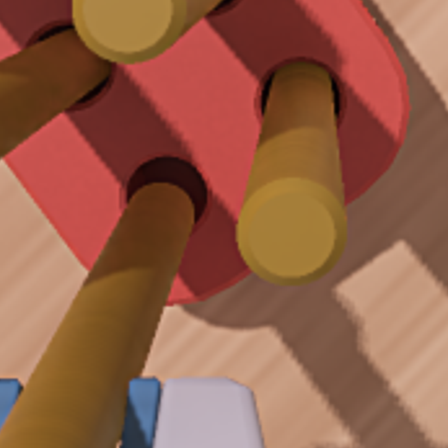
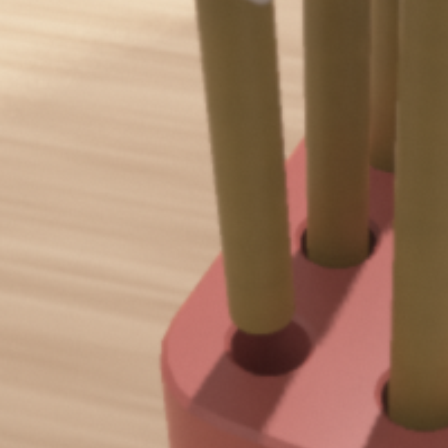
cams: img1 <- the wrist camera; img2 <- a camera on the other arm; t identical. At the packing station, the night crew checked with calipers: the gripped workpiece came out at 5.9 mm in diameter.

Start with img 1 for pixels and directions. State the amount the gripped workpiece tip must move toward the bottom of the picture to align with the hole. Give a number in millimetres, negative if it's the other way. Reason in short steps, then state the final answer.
Tip at (161, 213), hole at (165, 197)
Gap along the axis ≈ 4.0 mm
Pushed straight in, it lands at (166, 204)
Its miss has a component of 7.0 px toward the bottom of the picture
Scale that way ≈ 10.83 px/mm
Offset = 7.0 / 10.83 = 0.6 mm
So: -0.6
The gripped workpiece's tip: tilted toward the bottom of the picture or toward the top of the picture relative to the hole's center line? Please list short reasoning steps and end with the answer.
Tip at (161, 213)
30 mm back along its center line: (110, 326)
If it were straight, that would be at (109, 313)
The difference has a component of 13.0 px toward the bottom of the picture
At about 14.93 px/mm, that's 13.0 / 14.93 = 0.9 mm
Its rear end leans asin(0.9 / 30) = 2° that way, so its tip points toward the top of the picture
So: up
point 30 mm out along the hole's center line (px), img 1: (118, 287)
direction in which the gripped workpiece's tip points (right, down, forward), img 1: [-0.11, -0.07, 0.99]
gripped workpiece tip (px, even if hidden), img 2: (262, 314)
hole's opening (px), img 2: (270, 341)
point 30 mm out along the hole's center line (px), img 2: (257, 82)
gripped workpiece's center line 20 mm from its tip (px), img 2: (247, 146)
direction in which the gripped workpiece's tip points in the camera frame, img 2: [0.08, 0.72, 0.69]
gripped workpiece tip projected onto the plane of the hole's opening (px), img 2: (263, 344)
